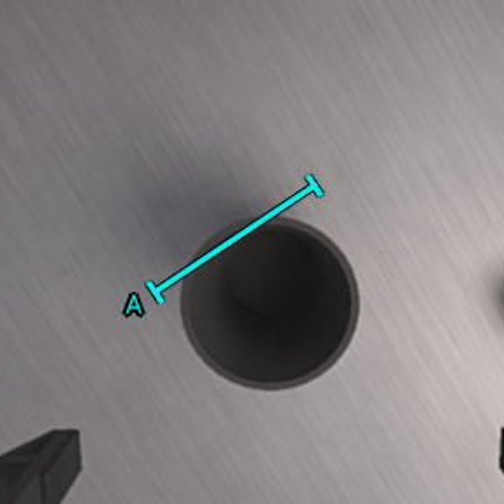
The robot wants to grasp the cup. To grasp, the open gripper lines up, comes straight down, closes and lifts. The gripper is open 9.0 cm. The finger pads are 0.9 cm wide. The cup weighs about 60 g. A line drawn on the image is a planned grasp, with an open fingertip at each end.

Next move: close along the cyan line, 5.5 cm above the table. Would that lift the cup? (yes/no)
no
